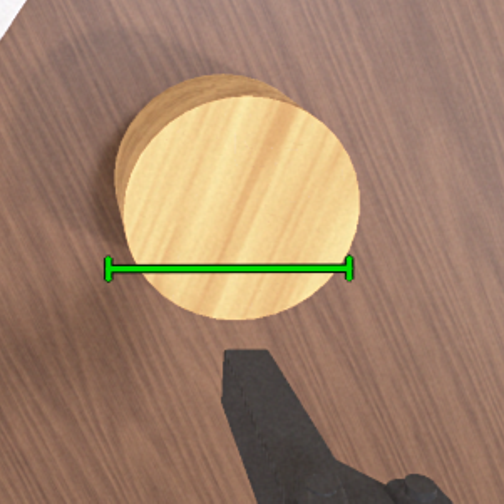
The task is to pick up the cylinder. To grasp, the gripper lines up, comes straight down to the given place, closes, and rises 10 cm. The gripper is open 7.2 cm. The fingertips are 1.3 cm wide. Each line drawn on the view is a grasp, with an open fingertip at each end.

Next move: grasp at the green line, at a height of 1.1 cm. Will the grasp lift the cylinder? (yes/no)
no
